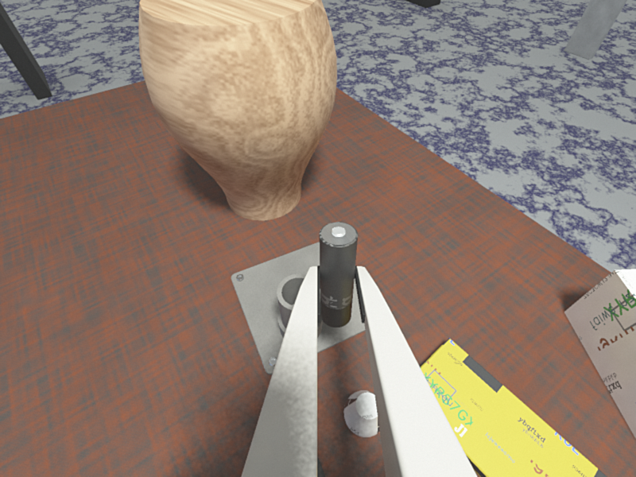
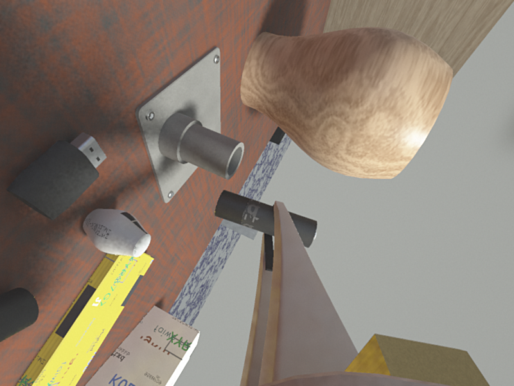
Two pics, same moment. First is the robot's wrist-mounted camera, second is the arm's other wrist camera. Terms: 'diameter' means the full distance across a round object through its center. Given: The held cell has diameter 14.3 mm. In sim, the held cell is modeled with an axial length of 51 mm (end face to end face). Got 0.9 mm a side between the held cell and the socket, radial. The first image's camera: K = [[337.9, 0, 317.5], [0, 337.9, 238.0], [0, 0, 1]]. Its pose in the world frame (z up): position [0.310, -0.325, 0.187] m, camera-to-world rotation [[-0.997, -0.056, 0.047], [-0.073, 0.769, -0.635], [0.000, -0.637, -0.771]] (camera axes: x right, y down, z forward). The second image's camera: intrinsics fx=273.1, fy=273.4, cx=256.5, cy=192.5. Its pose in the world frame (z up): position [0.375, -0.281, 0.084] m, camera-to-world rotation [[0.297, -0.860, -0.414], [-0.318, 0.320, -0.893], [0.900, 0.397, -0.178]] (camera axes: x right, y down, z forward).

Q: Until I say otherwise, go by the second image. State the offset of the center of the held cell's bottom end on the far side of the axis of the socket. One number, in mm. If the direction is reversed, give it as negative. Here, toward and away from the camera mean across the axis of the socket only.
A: -3.1
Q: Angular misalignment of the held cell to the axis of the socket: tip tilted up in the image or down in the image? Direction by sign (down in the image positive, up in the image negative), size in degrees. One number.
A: 5
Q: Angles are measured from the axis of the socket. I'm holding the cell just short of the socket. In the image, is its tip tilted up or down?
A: Down
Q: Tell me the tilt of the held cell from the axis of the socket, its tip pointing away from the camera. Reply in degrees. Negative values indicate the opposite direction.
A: -8
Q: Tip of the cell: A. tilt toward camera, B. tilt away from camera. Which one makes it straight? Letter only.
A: B
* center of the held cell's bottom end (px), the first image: (335, 315)
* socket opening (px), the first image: (297, 291)
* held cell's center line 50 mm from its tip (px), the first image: (338, 233)
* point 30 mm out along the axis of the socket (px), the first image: (294, 255)
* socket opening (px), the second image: (235, 161)
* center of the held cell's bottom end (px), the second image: (219, 202)
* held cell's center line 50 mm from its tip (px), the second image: (312, 234)
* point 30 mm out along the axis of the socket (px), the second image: (287, 183)
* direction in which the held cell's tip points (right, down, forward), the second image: [-0.95, -0.32, 0.05]
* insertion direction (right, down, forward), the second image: [-0.90, -0.40, 0.18]
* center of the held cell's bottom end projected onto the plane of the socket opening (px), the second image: (215, 200)
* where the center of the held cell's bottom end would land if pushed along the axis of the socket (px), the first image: (335, 317)
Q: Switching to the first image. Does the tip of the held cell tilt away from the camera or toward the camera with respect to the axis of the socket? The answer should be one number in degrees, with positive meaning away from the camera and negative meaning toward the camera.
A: -9
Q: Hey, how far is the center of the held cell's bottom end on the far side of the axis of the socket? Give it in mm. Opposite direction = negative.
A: -14.1
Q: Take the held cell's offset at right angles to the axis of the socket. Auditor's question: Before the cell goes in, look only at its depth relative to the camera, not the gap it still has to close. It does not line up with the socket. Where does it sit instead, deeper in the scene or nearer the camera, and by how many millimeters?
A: Nearer the camera, 14.1 mm
